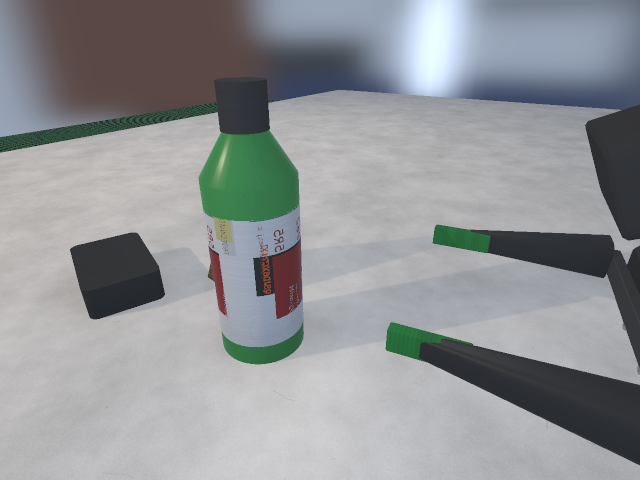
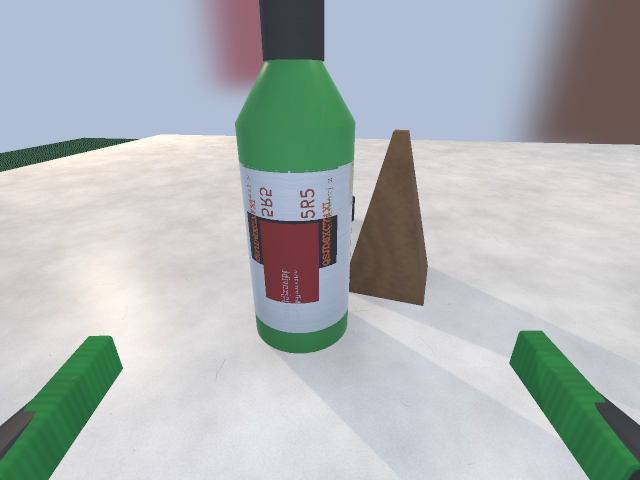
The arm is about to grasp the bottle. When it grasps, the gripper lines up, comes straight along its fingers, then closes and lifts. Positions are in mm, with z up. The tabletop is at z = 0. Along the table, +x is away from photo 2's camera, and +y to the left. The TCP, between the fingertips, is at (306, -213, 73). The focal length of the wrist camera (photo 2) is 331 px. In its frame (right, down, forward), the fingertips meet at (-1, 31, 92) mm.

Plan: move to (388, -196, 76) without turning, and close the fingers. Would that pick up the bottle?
No

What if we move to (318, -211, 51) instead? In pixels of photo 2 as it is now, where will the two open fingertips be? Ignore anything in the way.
(147, 374) and (472, 370)
